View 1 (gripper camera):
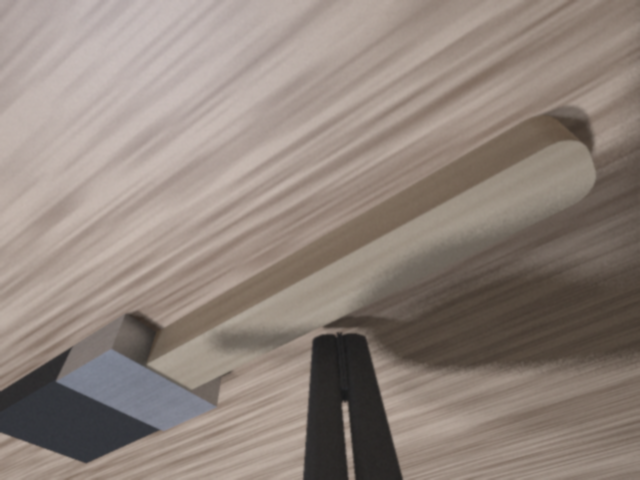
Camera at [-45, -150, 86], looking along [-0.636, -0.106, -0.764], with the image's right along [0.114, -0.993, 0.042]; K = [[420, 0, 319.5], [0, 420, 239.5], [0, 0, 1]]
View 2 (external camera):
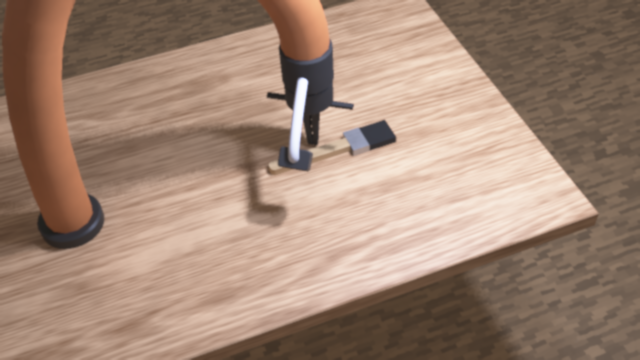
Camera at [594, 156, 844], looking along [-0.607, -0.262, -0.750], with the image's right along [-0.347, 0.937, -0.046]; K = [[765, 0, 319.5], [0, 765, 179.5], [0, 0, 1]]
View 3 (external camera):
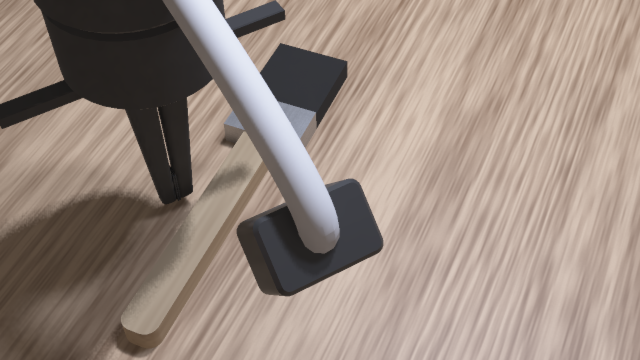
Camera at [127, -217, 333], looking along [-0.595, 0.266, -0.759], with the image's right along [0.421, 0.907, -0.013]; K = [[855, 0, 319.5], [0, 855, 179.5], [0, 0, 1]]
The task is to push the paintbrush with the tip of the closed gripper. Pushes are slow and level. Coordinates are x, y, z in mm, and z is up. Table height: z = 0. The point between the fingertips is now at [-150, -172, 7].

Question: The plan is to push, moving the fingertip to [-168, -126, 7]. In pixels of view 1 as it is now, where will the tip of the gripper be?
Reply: [190, 368]

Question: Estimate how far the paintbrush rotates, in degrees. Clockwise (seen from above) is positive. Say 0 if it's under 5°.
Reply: 0

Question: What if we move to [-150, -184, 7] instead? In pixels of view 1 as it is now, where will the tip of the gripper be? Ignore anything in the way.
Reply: [377, 341]
